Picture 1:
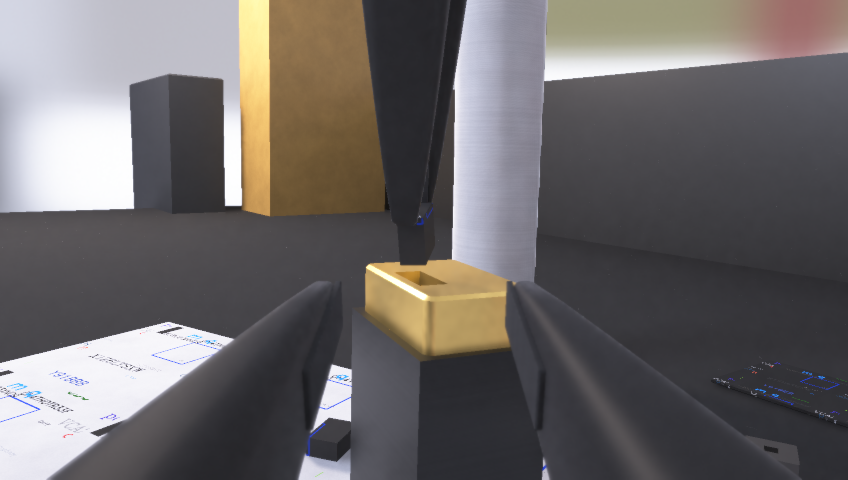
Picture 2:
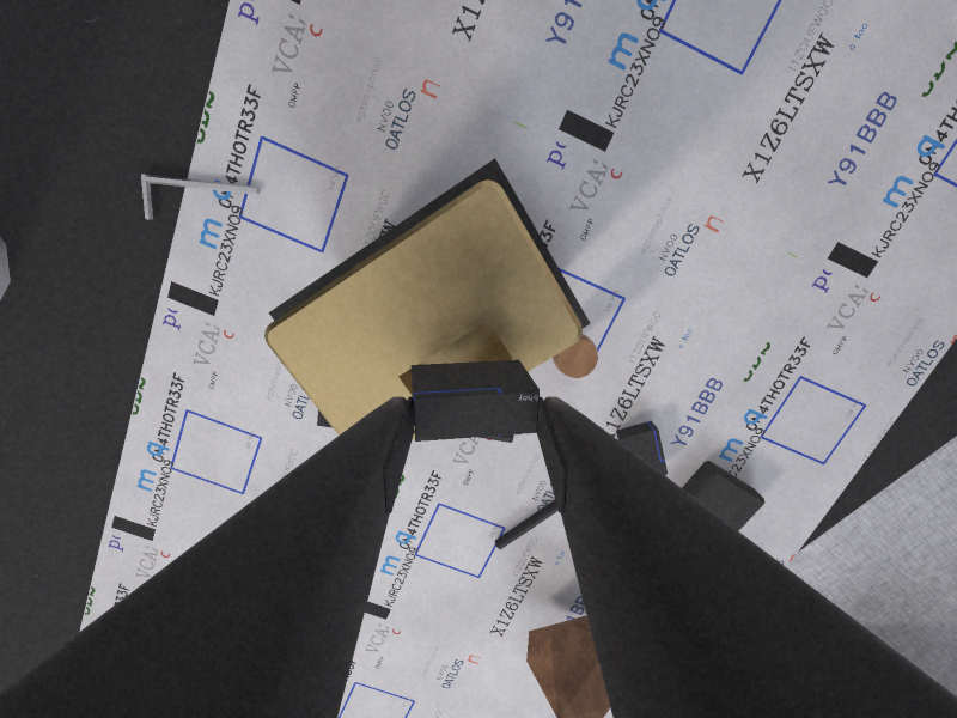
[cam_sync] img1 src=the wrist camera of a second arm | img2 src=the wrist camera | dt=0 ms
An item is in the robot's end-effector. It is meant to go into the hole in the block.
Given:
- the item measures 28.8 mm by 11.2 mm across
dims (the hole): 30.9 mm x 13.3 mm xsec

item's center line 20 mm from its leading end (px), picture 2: (477, 415)
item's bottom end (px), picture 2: (465, 381)
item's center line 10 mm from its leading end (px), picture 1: (417, 233)
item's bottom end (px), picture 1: (418, 255)

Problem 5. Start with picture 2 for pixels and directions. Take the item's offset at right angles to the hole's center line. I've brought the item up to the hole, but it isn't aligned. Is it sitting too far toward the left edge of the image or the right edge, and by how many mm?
The right edge, 3.3 mm
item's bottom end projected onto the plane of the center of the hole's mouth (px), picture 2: (466, 369)

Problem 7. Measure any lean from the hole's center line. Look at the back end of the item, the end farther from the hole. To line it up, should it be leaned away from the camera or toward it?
Toward it

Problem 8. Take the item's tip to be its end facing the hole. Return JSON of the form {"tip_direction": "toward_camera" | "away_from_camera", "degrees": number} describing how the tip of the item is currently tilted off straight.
{"tip_direction": "toward_camera", "degrees": 3}
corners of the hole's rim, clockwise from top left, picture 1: (393, 272), (419, 270), (448, 284), (420, 285)
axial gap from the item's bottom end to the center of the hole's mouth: 10.9 mm
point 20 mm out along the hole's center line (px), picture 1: (421, 234)
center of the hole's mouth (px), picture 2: (455, 367)
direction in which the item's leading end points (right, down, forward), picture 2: [-0.15, -0.35, 0.92]
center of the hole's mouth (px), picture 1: (419, 277)
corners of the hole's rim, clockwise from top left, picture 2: (398, 376), (488, 320), (512, 358), (423, 412)
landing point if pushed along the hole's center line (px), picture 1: (417, 279)

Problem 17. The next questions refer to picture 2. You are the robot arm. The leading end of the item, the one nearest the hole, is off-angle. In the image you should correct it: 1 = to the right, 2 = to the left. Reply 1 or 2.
1

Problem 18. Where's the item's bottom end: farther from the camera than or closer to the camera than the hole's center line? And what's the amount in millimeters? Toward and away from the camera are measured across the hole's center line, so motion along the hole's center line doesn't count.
farther, 0.1 mm

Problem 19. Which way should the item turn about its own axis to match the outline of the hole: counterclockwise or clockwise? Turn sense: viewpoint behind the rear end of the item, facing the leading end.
counterclockwise

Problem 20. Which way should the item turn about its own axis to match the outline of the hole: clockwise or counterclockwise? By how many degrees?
counterclockwise, 32°

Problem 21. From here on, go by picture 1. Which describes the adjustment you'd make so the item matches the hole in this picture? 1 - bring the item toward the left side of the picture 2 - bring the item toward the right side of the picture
2

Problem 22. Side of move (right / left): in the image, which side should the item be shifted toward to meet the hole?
Right
